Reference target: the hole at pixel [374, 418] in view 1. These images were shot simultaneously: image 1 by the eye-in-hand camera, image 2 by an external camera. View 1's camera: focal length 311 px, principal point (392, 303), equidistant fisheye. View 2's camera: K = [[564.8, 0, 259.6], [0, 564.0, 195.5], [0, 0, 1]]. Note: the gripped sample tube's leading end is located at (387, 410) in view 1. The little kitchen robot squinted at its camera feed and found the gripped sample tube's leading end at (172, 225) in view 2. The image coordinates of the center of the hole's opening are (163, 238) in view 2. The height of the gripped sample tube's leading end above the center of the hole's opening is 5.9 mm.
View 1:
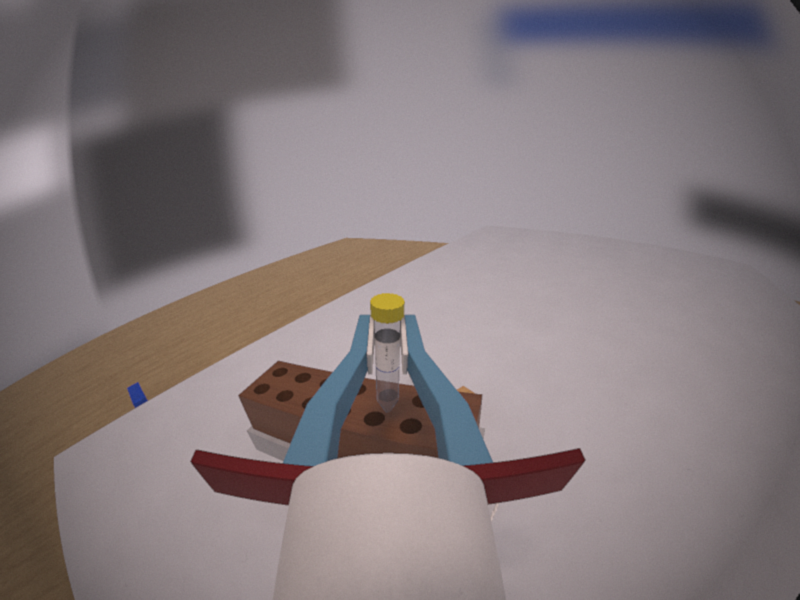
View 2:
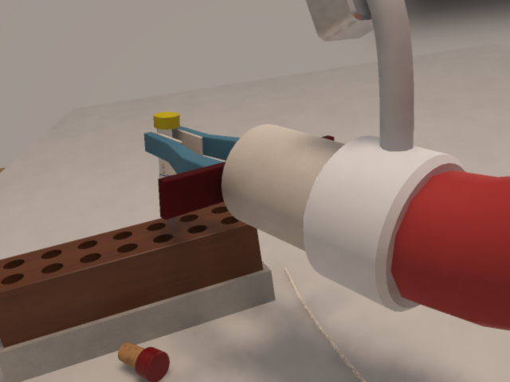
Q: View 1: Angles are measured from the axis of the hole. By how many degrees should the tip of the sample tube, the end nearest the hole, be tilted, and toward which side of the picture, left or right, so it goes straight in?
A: 4.6° to the right

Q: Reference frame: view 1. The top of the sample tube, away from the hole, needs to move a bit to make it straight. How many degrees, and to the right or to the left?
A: 4.6° to the left

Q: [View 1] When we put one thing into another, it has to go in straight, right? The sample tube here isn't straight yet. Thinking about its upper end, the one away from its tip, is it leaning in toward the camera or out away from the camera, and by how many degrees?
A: In toward the camera, 7.0 degrees.

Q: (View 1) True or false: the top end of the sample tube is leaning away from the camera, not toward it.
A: False
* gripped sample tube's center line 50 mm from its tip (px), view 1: (387, 349)
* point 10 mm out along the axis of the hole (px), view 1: (372, 407)
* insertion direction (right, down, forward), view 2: [0.14, 0.93, 0.34]
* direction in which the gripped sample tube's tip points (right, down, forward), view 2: [-0.01, 0.93, 0.36]
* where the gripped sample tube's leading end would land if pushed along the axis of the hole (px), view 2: (173, 233)
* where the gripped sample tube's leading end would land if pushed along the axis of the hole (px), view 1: (388, 417)

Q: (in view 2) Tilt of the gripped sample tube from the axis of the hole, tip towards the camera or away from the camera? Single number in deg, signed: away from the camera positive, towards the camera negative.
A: 3.0

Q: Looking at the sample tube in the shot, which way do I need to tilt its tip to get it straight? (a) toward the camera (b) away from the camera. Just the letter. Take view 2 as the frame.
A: a
